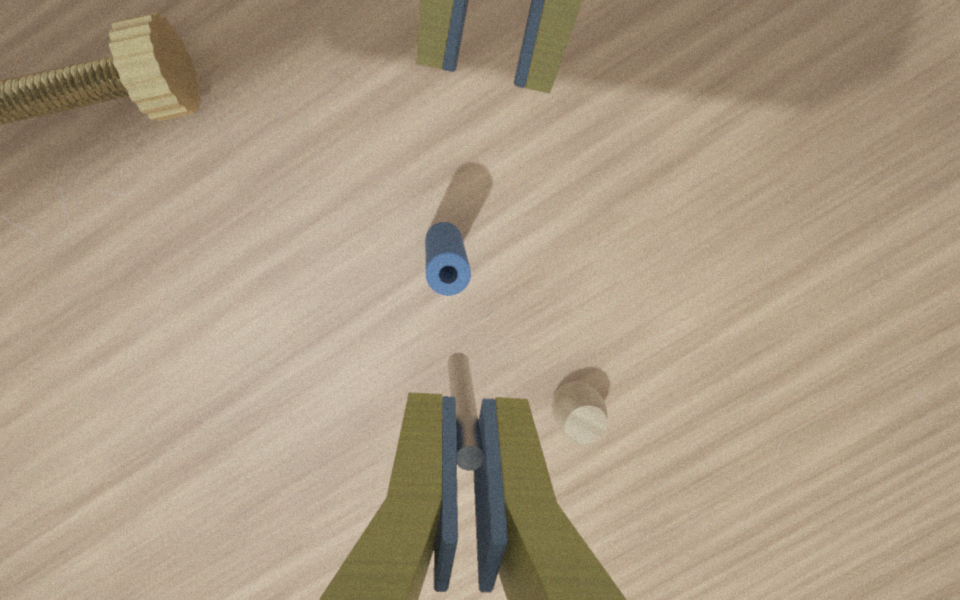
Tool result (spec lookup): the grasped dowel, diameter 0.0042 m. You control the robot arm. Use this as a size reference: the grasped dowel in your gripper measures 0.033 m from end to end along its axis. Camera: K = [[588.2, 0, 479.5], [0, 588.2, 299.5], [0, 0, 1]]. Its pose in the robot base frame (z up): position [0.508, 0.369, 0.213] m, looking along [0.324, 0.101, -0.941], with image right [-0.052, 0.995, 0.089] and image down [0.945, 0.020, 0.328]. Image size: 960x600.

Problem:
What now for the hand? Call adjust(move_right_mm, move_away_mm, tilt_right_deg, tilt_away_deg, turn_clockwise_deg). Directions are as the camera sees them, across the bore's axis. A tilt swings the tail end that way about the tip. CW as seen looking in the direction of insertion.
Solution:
adjust(0.4, 0.3, 0, 0, 0)
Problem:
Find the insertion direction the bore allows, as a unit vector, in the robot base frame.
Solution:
[0.00, 0.00, -1.00]
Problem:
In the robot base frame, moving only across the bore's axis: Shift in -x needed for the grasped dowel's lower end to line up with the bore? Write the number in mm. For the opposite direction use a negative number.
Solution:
0
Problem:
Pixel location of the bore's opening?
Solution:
(448,274)
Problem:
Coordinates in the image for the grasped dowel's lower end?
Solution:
(458,362)
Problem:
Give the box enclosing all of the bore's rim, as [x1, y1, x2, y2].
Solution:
[438, 265, 458, 283]
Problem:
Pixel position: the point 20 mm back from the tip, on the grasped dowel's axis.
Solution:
(464,413)
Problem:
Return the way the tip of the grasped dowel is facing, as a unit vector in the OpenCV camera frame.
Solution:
[-0.09, -0.33, 0.94]
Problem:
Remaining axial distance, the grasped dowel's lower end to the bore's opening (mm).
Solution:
62 mm
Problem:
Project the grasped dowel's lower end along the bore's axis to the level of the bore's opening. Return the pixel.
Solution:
(447,273)
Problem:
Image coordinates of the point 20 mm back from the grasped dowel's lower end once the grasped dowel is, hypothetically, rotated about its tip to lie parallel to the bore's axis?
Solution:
(464,413)
